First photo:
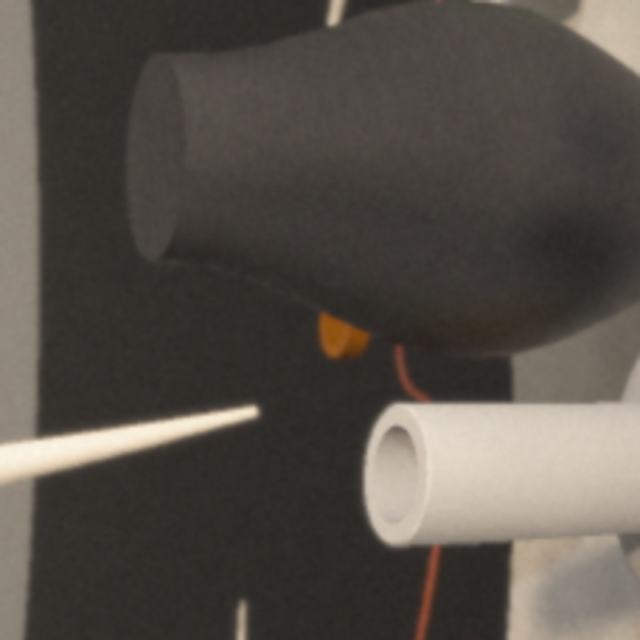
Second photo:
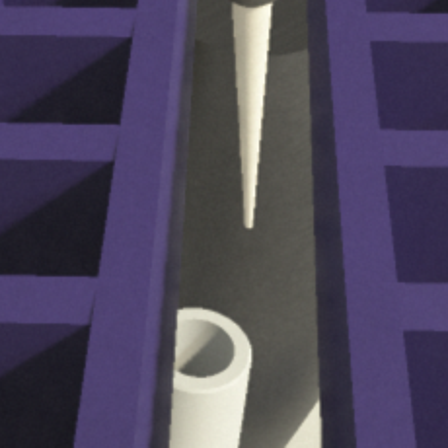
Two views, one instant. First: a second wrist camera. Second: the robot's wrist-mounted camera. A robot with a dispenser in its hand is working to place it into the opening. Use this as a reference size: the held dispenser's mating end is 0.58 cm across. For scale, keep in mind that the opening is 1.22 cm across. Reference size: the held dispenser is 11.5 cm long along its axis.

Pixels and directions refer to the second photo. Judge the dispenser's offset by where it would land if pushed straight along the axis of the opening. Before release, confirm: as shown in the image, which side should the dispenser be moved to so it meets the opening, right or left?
Left
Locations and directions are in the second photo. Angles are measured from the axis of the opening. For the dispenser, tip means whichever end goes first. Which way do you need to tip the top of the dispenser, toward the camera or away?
away
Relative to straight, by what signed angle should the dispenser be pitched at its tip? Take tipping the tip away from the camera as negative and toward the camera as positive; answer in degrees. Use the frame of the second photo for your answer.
+12°
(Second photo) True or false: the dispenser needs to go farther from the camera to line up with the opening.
False
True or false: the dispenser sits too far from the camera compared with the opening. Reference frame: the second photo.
True
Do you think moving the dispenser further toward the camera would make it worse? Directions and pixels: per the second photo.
No
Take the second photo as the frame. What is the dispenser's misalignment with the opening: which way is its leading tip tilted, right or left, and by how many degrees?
Right, 5 degrees
